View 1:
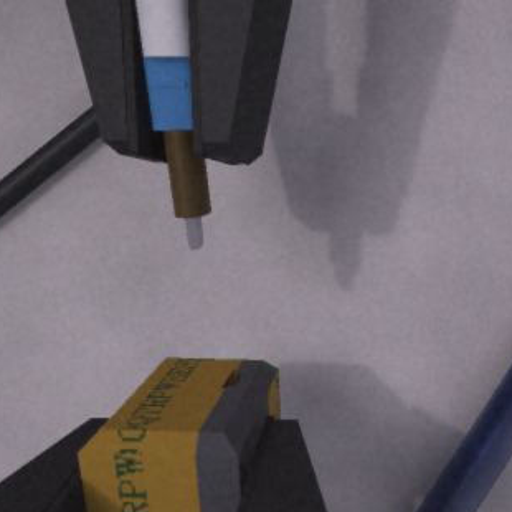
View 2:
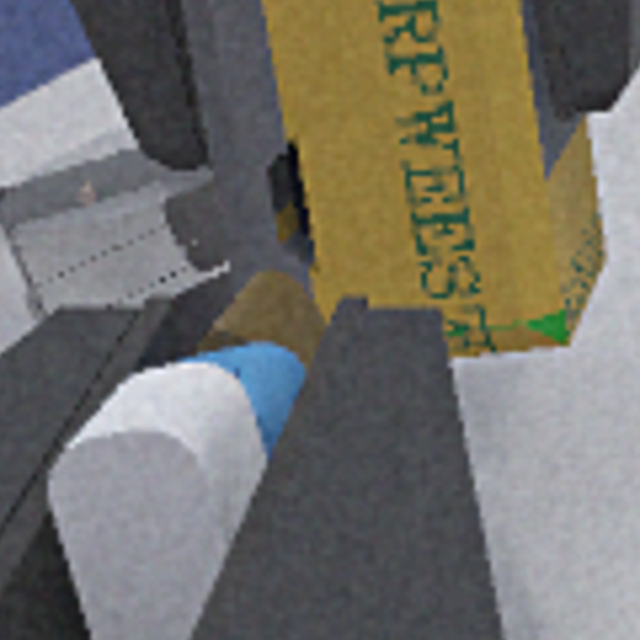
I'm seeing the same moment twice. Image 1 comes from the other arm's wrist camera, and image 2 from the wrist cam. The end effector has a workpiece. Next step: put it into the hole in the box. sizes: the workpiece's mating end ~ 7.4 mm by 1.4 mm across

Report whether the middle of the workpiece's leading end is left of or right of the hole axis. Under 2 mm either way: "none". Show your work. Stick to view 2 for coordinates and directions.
Tip at (308, 339), hole at (290, 207)
Gap along the axis ≈ 20.7 mm
Pushed straight in, it lands at (379, 250)
Its miss has a component of 86.6 px right
Scale that way ≈ 15.46 px/mm
Offset = 86.6 / 15.46 = 5.6 mm
Final answer: Right
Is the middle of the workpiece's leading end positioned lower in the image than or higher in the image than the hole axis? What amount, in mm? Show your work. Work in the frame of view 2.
Tip at (308, 339), hole at (290, 207)
Gap along the axis ≈ 20.7 mm
Pushed straight in, it lands at (379, 250)
Its miss has a component of 44.1 px down in the image
Scale that way ≈ 14.93 px/mm
Offset = 44.1 / 14.93 = 3.0 mm
Final answer: Lower, 3.0 mm
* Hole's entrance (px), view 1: (234, 378)
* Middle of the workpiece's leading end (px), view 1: (197, 247)
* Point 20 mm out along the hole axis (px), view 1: (226, 256)
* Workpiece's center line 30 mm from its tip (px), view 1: (170, 36)
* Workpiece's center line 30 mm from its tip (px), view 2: (190, 521)
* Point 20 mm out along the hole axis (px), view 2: (208, 286)
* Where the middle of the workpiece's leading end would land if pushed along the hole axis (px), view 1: (207, 370)
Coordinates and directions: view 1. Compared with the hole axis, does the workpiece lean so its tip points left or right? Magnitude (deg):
Right, 3°
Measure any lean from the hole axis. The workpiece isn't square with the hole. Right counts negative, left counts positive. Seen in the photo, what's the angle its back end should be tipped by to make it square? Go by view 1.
-3°
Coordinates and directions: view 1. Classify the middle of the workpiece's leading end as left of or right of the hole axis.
Left
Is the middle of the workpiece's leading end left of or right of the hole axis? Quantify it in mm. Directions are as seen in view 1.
Left, 4.3 mm
